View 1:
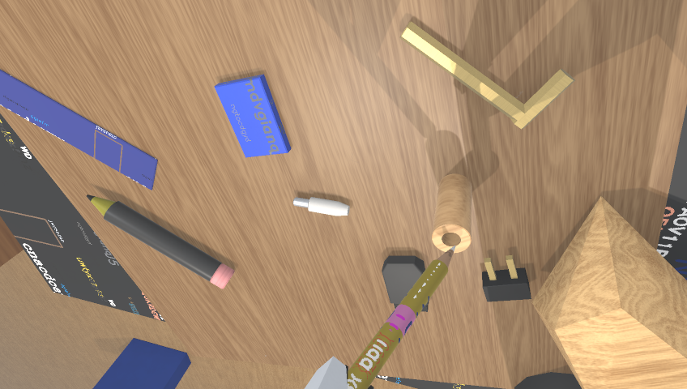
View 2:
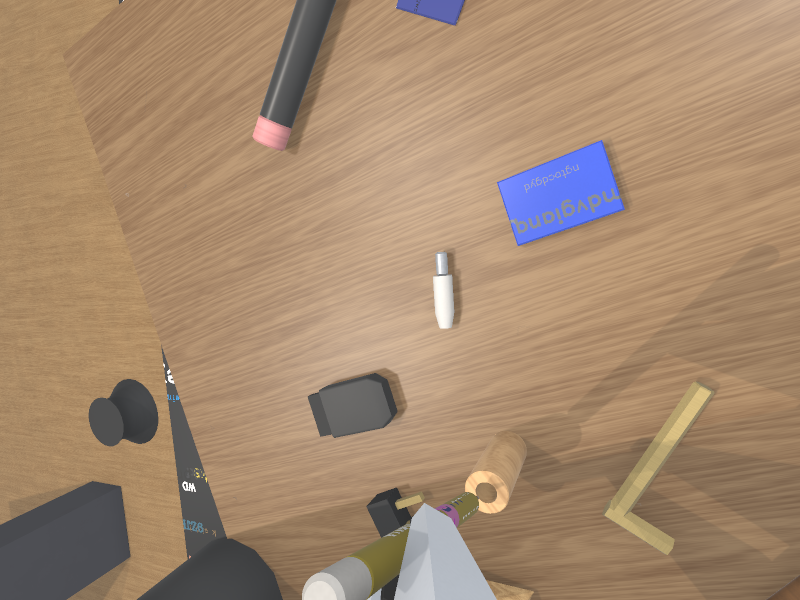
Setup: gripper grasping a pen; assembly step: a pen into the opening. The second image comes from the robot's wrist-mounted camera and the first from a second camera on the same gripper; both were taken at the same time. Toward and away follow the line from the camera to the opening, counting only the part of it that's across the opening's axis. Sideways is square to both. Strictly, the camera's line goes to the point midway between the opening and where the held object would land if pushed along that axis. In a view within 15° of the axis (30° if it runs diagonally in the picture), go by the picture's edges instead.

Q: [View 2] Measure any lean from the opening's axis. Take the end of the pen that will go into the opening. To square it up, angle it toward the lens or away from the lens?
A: Toward the lens

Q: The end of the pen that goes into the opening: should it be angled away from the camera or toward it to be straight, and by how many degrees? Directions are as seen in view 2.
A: Toward the camera, 19.6°

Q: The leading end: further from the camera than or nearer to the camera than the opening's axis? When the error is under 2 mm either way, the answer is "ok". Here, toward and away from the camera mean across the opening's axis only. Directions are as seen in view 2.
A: Further

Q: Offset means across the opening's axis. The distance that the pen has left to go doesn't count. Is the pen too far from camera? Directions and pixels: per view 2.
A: Yes

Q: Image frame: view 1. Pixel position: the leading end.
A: (454,246)

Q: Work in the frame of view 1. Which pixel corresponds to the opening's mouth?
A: (451,239)

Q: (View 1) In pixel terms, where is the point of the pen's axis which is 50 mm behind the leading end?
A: (403,316)

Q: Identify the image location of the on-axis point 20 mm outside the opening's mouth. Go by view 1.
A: (448,270)

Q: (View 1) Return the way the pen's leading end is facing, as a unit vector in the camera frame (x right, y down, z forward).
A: [0.58, -0.44, 0.68]

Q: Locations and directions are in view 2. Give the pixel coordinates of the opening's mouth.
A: (486,492)

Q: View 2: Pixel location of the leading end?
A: (477,497)

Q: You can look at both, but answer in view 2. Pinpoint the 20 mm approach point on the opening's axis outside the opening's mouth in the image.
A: (473,519)

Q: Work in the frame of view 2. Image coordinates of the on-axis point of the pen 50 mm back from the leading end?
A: (444,519)

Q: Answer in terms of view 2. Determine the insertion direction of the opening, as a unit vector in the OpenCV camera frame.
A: [0.39, -0.12, 0.91]

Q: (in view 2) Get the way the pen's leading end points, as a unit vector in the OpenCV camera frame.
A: [0.34, 0.23, 0.91]

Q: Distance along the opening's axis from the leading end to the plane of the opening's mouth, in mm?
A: 0.3 mm

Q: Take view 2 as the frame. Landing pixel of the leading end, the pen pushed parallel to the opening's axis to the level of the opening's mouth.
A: (478,497)

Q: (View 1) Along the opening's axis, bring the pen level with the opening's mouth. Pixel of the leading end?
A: (454,245)
